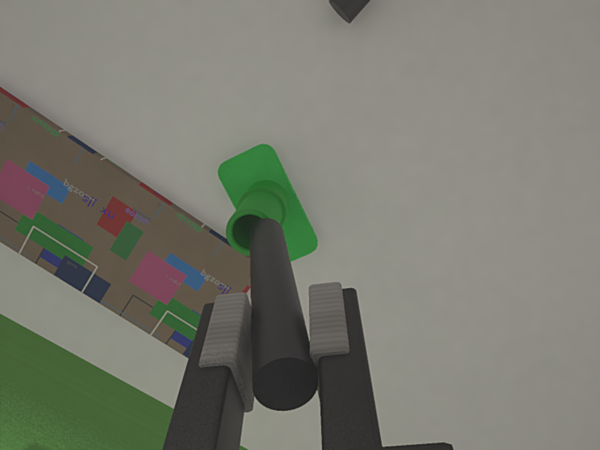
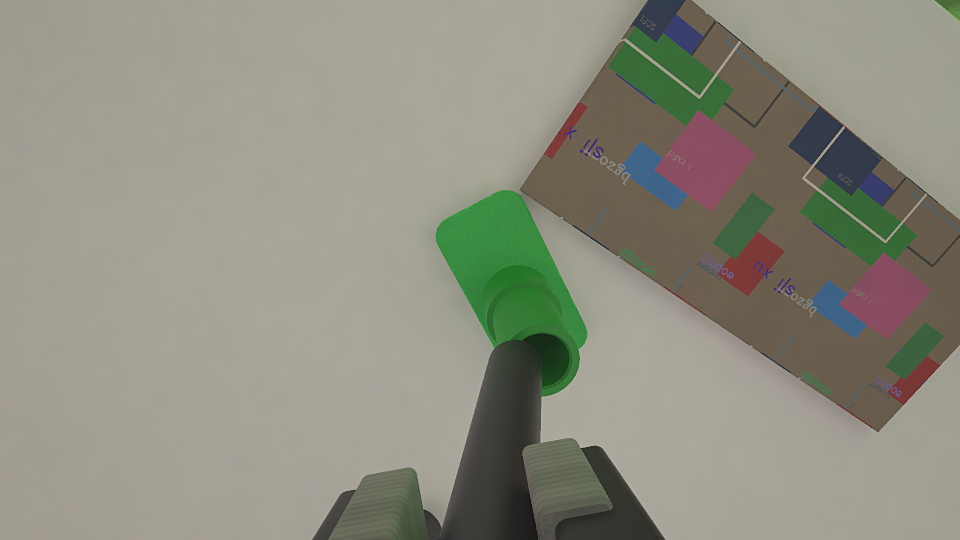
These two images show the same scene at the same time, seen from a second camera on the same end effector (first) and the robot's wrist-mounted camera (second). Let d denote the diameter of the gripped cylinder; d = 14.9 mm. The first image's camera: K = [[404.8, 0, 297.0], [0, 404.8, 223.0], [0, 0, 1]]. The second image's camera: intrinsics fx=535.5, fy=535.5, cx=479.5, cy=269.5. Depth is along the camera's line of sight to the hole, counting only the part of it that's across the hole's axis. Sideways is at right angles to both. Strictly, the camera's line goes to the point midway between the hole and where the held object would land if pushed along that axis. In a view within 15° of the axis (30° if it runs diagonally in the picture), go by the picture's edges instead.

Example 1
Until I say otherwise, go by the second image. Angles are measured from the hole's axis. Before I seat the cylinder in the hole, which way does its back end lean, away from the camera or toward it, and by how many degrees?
Toward the camera, by 6 degrees.
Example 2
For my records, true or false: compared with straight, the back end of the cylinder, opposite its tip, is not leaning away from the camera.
True
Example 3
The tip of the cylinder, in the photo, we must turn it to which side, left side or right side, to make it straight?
left
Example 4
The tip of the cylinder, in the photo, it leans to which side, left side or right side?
right
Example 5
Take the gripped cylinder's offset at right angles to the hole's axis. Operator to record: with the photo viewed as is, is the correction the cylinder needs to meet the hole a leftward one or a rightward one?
Rightward
